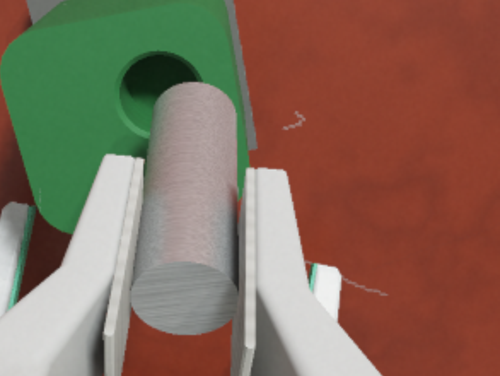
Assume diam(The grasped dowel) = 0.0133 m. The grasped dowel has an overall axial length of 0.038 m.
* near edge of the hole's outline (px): (166, 56)
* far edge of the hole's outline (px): (152, 135)
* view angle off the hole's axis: 15.9°
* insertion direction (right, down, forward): [0.04, -0.40, 0.92]
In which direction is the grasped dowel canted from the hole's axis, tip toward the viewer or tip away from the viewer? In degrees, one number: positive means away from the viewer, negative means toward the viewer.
-17.8
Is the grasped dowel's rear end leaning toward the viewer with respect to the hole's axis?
no
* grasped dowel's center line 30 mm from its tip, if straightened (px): (186, 189)
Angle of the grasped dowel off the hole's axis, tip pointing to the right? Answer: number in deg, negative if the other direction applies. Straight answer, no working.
-3.4
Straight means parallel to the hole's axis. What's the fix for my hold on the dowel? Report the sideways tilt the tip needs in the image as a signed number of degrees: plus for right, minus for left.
3.4°
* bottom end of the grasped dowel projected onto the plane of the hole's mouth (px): (196, 99)
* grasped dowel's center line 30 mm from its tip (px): (187, 252)
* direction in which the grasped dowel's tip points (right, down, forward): [0.04, -0.66, 0.75]
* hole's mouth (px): (159, 96)
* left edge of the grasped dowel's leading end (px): (152, 111)
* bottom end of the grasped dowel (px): (194, 118)
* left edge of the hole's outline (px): (119, 88)
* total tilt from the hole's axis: 18.1°
